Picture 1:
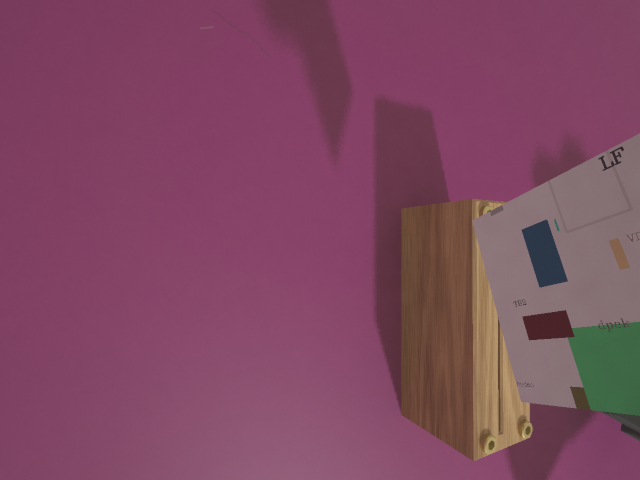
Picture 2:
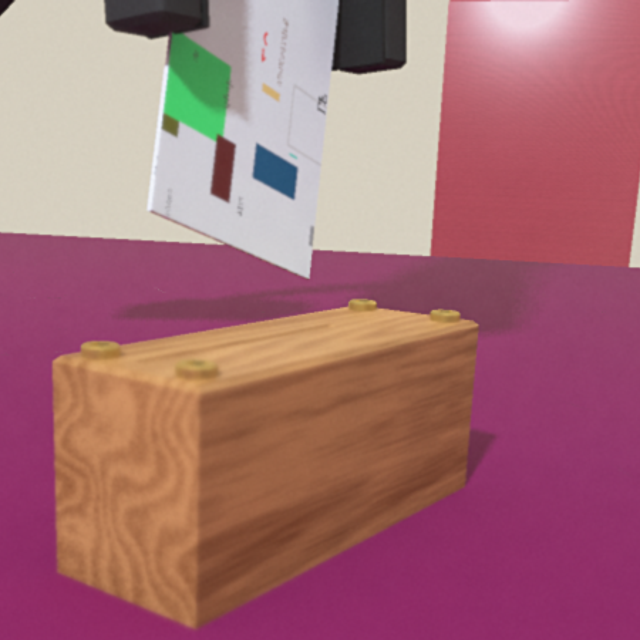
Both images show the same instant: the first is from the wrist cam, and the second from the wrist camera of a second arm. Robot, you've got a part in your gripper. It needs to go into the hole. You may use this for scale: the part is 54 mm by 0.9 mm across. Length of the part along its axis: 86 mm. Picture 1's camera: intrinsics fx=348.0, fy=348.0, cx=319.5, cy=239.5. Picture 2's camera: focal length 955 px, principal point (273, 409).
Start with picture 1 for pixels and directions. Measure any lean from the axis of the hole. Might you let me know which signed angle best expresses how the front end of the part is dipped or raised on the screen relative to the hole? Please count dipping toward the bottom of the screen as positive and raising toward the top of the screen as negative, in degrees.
+15°
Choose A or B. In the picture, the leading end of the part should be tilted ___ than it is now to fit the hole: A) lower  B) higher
B
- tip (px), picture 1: (495, 304)
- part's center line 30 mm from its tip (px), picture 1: (598, 283)
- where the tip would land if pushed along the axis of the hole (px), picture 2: (235, 314)
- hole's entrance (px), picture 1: (500, 357)
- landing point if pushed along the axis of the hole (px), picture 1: (457, 298)
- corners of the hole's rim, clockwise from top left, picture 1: (498, 285), (501, 285), (502, 429), (499, 430)
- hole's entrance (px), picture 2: (248, 341)
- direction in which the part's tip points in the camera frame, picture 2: [-0.11, 0.99, -0.08]
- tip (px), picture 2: (236, 249)
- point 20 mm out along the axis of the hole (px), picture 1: (559, 375)
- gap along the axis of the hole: 14 mm
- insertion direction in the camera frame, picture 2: [-0.03, 0.97, 0.25]
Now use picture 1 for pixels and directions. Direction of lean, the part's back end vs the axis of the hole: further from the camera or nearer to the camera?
nearer
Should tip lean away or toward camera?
toward
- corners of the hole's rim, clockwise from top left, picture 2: (143, 360), (326, 325), (331, 326), (149, 361)
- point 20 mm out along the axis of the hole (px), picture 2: (251, 230)
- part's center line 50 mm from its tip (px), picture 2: (262, 22)
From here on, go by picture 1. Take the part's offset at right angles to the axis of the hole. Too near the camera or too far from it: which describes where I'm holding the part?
Too near the camera.
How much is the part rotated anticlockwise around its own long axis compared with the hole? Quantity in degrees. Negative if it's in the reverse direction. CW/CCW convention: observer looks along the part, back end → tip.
0
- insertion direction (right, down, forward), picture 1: [-0.46, 0.01, 0.89]
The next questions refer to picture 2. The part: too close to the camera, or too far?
Too far
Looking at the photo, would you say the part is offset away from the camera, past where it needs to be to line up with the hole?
Yes
